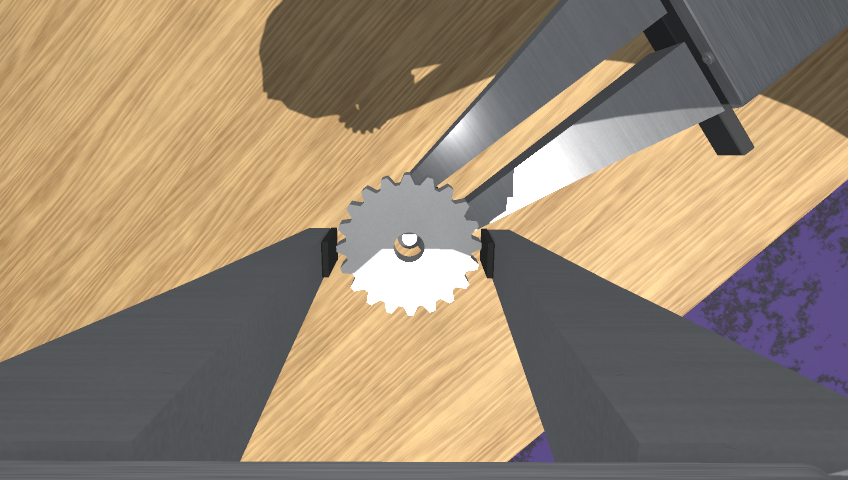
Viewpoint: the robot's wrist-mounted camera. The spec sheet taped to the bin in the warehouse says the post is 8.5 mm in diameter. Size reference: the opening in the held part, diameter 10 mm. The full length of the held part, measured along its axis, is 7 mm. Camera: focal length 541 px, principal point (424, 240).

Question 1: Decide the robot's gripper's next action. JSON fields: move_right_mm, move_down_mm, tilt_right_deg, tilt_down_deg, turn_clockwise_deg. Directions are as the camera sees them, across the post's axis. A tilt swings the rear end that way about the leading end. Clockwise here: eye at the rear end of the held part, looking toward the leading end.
{"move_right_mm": 0.0, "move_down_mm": 0.3, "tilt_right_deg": 0, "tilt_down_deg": 0, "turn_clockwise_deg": 0}
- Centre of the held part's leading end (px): (409, 242)
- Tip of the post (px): (409, 238)
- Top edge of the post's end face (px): (409, 231)
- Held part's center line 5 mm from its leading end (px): (409, 245)
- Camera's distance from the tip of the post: 18.8 cm
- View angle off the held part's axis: 14°
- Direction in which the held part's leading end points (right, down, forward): [-0.02, -0.24, 0.97]
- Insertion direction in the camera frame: [-0.01, -0.25, 0.97]
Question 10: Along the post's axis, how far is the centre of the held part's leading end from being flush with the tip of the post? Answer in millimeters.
Can't tell exactly from nearly end-on: roughly 0 to 15 mm. A side view would settle it.
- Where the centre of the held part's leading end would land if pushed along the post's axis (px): (409, 237)
